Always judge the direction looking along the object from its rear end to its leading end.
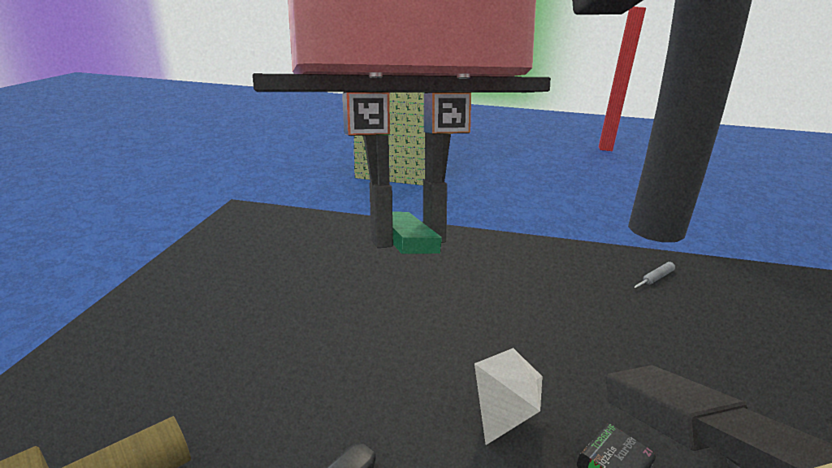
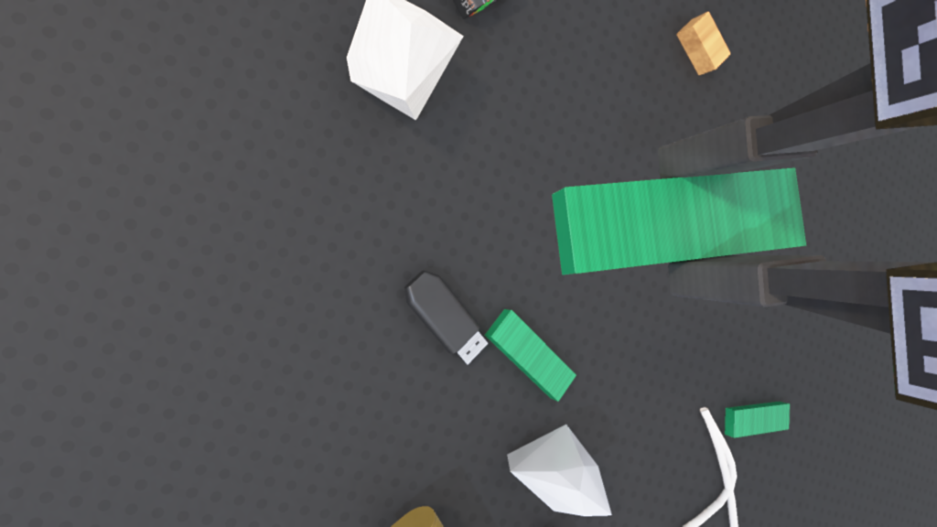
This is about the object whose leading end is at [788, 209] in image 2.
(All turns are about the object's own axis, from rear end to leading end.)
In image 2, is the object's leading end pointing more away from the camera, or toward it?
away

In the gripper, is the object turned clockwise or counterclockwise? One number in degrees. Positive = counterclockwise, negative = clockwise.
4

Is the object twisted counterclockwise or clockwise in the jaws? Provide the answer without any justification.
counterclockwise
